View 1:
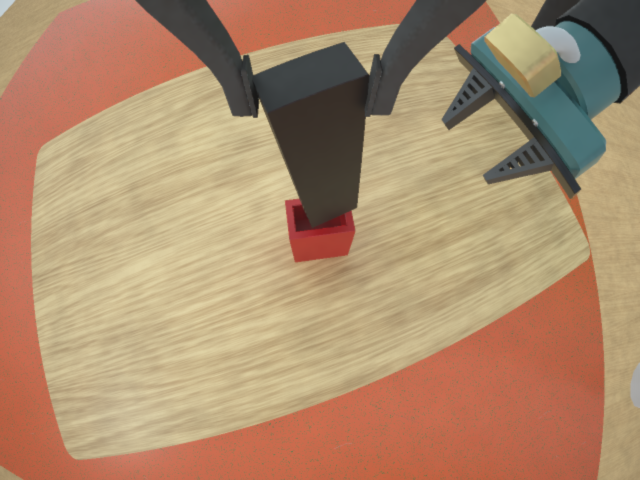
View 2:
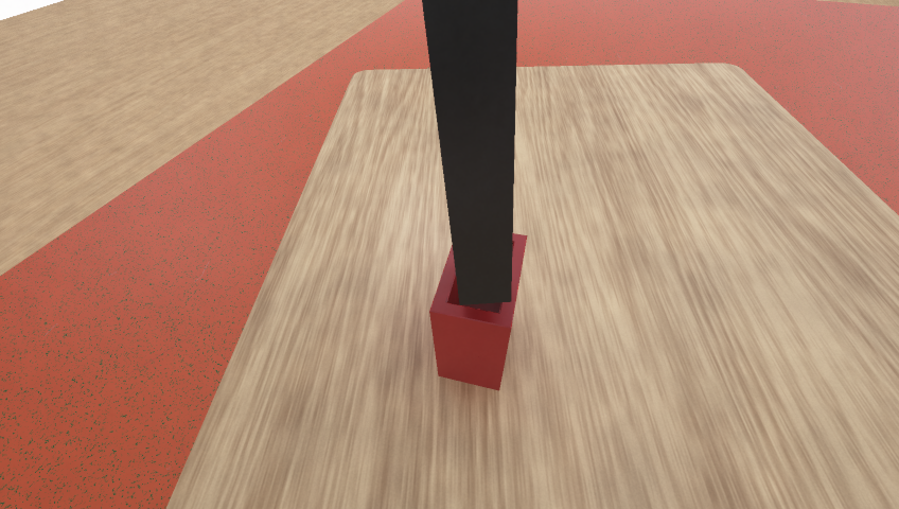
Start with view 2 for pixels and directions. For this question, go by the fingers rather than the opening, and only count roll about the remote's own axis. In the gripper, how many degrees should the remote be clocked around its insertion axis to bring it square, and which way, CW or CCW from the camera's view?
23° CW

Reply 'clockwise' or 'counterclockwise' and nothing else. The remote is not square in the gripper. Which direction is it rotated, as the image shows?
counterclockwise

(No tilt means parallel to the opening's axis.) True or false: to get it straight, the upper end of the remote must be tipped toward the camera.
True

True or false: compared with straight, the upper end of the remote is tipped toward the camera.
False

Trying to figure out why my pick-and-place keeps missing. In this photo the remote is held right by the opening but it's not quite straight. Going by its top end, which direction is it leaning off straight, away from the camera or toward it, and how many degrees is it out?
Away from the camera, 7°

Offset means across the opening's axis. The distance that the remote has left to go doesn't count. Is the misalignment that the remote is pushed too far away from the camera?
No

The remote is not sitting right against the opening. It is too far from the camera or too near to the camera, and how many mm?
Too near to the camera, by 7 mm.

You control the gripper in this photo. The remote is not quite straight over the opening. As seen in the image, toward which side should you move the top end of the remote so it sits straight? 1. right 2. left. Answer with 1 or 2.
1

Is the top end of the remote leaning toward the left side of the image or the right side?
Left side

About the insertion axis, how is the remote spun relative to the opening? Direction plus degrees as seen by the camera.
CCW 15°
